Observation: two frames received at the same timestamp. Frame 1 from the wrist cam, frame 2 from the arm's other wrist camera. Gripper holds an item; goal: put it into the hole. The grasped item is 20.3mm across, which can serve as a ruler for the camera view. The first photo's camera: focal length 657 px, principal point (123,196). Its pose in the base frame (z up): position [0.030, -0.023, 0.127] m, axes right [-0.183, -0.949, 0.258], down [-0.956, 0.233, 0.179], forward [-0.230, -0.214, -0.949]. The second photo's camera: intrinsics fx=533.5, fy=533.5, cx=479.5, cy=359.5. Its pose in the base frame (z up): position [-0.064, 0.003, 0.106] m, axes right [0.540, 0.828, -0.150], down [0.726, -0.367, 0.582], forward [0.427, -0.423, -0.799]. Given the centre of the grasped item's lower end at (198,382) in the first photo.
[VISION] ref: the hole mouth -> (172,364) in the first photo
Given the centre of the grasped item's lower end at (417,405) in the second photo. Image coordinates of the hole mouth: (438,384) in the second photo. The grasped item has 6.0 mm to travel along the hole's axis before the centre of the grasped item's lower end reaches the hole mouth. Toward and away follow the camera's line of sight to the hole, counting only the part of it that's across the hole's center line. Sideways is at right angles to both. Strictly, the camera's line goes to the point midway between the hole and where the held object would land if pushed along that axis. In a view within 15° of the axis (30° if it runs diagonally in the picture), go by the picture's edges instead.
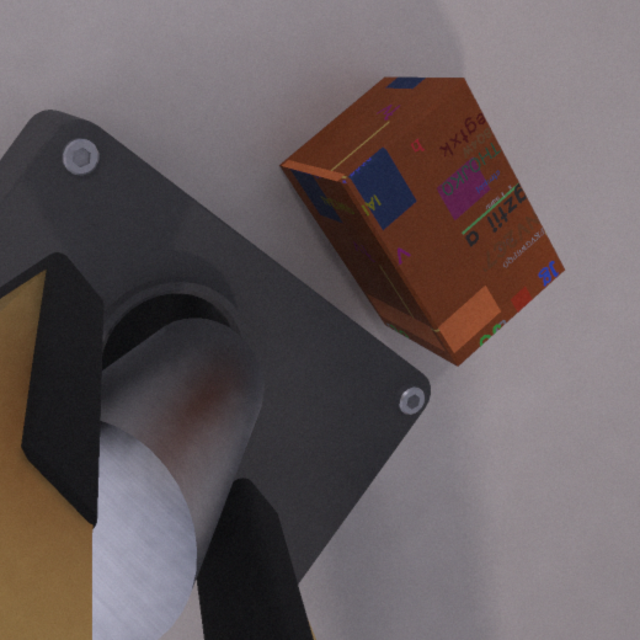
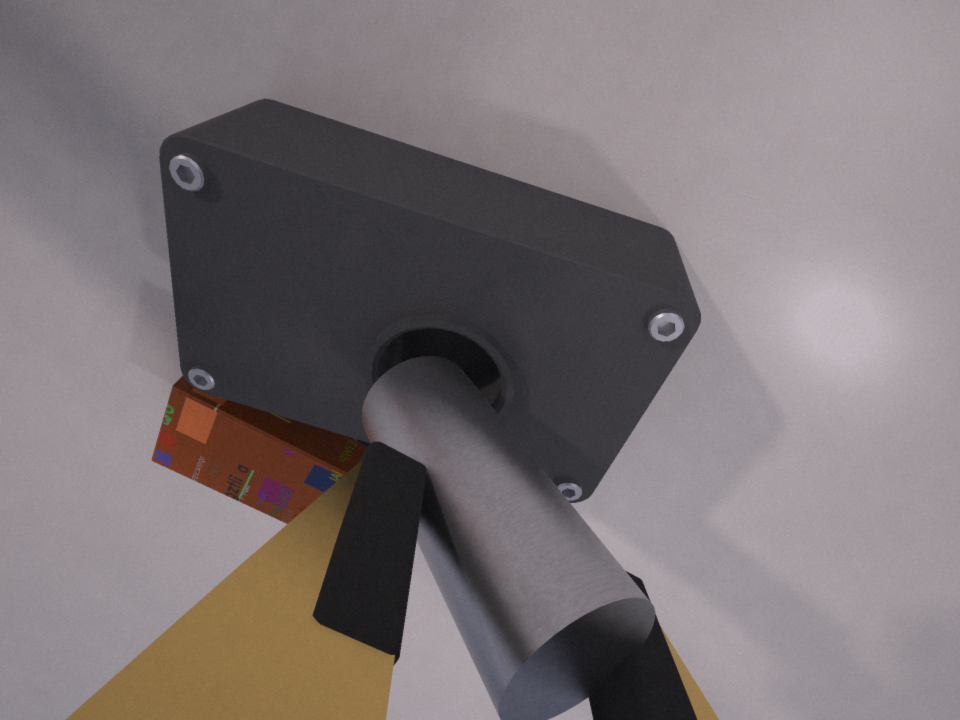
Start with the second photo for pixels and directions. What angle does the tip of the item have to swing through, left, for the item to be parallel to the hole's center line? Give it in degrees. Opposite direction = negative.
-32
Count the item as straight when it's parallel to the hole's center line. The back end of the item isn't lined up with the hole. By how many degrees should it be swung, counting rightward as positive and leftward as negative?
-32°
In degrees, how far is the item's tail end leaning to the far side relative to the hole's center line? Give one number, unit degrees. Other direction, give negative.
-14
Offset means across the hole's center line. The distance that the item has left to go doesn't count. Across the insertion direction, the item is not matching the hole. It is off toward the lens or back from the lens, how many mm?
Back from the lens, 1.0 mm.
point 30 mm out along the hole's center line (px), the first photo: (253,467)
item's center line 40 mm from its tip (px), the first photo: (117,487)
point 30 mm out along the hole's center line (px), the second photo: (393,516)
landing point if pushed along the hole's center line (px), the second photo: (425,384)
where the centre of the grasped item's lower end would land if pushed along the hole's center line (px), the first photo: (185,366)
